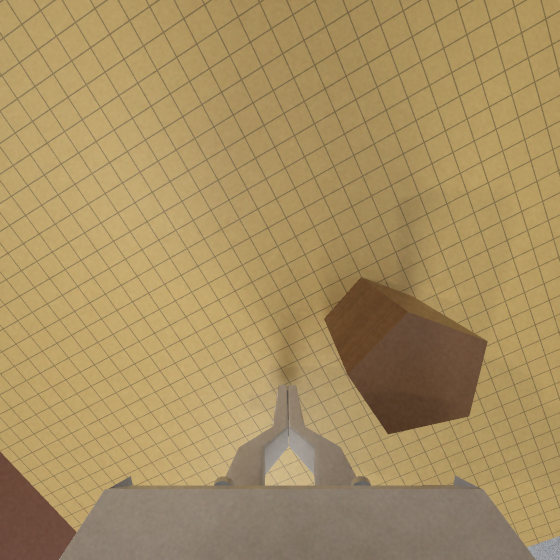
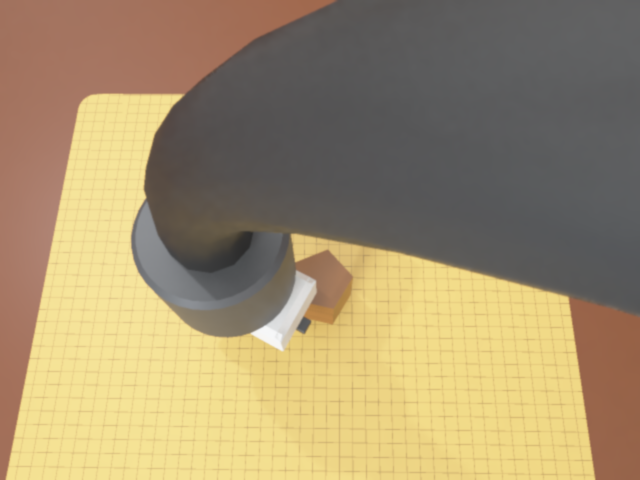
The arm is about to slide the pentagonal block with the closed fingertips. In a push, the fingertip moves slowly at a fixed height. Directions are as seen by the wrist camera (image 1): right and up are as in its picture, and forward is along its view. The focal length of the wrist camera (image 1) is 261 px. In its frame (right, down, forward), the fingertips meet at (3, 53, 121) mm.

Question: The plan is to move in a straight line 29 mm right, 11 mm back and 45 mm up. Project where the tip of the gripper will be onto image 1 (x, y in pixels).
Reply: (357, 300)

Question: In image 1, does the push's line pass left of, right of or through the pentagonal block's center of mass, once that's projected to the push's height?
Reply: Left of it

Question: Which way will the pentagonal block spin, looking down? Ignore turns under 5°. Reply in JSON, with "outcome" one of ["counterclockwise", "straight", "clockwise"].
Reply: {"outcome": "clockwise"}

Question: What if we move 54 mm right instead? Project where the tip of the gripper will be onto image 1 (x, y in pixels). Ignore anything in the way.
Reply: (404, 394)

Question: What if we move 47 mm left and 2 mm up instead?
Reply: (186, 389)

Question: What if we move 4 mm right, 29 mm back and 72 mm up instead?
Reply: (300, 227)
